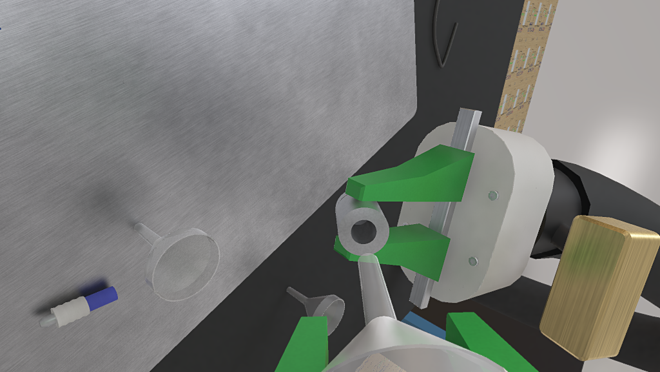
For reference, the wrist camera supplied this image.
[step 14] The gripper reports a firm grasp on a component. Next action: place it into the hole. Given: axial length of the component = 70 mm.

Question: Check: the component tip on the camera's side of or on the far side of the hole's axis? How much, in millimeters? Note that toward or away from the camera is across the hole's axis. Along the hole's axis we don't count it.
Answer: 3.7 mm to the far side
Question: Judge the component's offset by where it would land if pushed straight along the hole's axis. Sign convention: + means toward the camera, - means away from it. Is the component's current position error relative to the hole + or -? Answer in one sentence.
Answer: The error is -.
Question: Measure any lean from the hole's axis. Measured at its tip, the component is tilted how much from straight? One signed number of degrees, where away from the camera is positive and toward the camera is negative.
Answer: -8.2°
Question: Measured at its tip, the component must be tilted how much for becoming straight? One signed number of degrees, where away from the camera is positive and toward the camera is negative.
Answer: +8.2°
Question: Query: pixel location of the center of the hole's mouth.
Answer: [363, 232]
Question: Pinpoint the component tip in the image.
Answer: [367, 261]
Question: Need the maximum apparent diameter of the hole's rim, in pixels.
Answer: 26
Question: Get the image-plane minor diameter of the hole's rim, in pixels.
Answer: 24
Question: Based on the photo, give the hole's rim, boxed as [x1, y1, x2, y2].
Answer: [350, 219, 376, 244]
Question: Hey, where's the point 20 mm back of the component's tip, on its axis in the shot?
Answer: [376, 300]
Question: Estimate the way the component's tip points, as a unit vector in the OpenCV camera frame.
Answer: [-0.03, -0.38, 0.92]
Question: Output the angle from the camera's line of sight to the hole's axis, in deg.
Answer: 21.9
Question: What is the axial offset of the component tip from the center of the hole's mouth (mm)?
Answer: 17.6
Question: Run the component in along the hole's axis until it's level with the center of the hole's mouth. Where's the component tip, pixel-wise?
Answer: [362, 241]
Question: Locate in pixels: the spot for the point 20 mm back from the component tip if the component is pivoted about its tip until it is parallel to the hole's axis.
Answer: [376, 292]
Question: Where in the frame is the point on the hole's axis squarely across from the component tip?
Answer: [369, 250]
